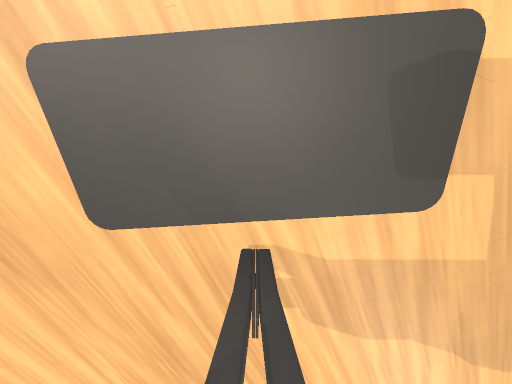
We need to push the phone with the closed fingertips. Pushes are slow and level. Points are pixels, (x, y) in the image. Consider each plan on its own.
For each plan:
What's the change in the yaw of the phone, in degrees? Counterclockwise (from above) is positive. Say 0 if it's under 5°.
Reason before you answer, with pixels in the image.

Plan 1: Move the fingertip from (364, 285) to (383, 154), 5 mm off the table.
Center of mass: (256, 136)
Looking along the push, its line passes 50 mm right of the center of mass.
Pushing on the right turns it counterclockwise.
Answer: 17

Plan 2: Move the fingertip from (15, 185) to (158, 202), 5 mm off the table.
Center of mass: (256, 136)
Looking along the push, its line passes 34 mm right of the center of mass.
Pushing on the right turns it counterclockwise.
Answer: 10
